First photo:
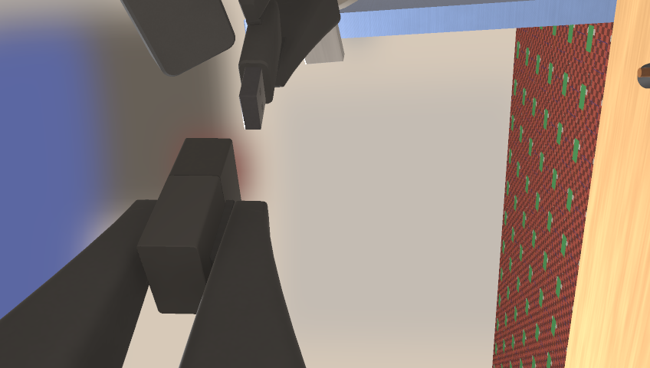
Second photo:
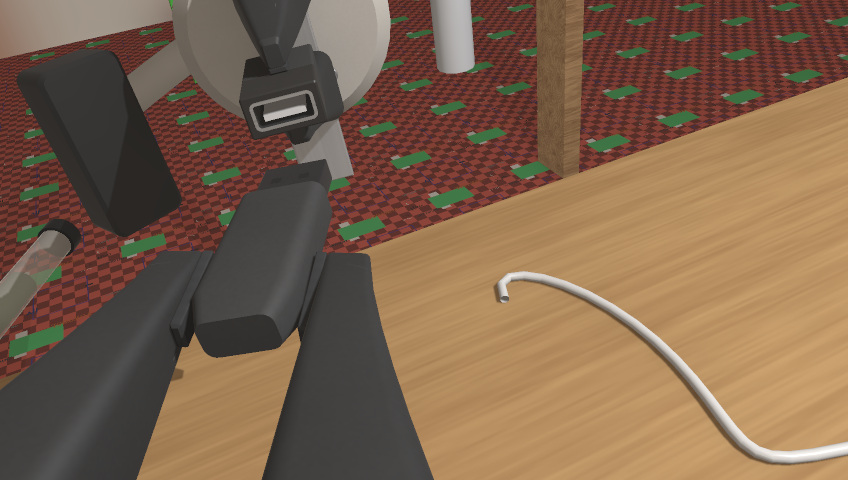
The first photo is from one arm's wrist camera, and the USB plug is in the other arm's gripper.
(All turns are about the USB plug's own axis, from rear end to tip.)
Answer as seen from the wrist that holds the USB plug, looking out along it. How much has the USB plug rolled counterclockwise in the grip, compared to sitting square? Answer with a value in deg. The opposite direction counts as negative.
11
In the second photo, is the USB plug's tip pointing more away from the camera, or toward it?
Away
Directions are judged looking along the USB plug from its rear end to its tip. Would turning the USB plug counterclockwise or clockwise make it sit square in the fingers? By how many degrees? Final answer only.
Clockwise, 11°
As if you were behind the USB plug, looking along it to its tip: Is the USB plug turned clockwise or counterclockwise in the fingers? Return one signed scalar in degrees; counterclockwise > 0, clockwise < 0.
11
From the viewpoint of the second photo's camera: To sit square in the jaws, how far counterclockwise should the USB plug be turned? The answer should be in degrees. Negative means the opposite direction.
-11
